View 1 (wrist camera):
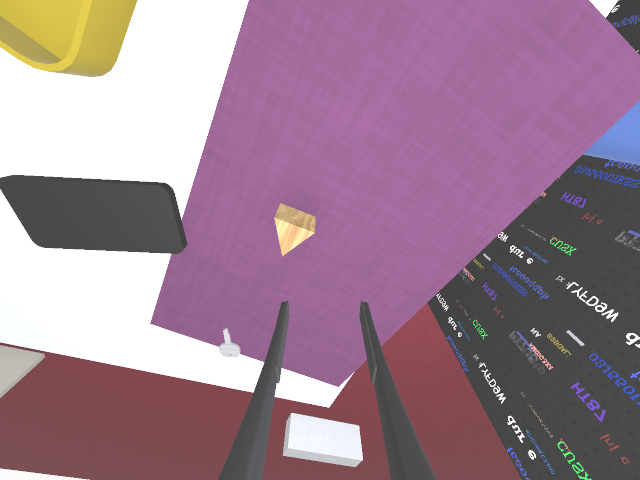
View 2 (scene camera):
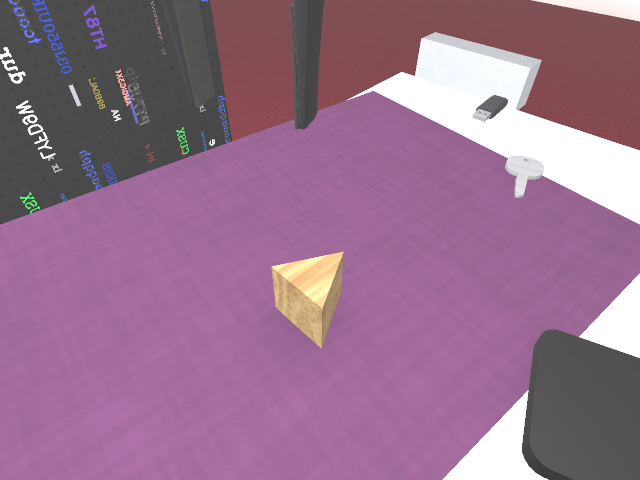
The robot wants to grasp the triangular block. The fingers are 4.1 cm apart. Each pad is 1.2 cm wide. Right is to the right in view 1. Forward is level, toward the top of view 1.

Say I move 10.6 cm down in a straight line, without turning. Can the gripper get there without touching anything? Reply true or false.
false
